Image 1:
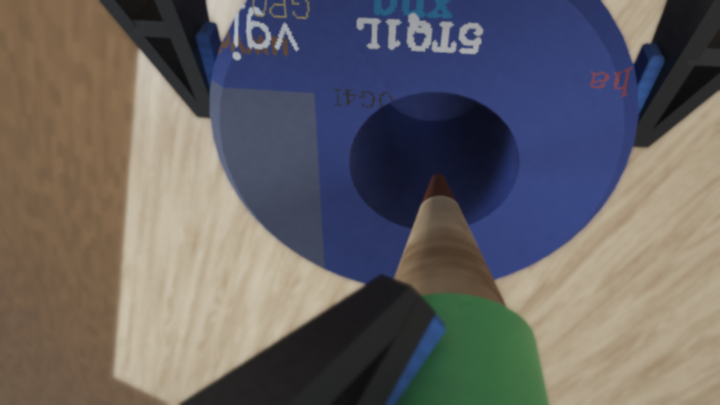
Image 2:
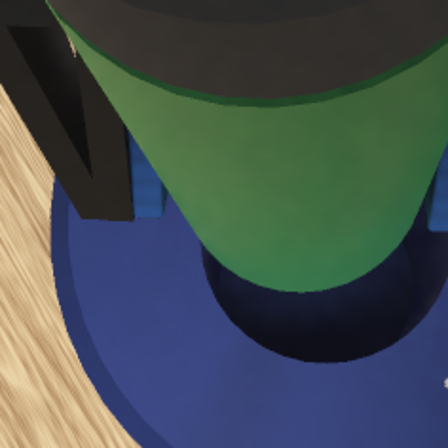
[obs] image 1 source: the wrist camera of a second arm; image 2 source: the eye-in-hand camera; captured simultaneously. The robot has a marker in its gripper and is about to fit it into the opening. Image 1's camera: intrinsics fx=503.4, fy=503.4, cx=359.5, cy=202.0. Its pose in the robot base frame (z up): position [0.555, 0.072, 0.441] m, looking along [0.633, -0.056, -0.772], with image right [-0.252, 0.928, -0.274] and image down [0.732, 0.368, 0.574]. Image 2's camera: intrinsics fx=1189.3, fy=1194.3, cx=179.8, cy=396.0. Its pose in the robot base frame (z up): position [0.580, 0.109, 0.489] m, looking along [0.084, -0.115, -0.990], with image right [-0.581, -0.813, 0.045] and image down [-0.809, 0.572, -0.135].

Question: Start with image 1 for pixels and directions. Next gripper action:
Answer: It's lined up and straight, so push it straight in.
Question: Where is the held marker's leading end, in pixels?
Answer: [438, 178]
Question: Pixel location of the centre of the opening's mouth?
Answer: [432, 168]
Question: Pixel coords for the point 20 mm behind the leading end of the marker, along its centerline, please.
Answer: [442, 284]
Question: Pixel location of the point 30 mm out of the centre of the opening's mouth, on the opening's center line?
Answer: [428, 345]
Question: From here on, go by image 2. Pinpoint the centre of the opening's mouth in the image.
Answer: [326, 237]
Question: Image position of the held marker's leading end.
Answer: [307, 234]
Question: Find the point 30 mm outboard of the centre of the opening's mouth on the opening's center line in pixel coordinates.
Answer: [342, 161]
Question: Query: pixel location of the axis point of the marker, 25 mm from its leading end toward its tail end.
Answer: [302, 179]
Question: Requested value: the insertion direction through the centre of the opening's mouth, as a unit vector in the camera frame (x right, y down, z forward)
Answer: [0.08, 0.04, 1.00]
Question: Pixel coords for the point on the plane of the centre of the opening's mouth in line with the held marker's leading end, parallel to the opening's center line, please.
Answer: [307, 235]
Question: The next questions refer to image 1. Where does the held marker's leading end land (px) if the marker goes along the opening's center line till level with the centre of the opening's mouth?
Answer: [438, 177]
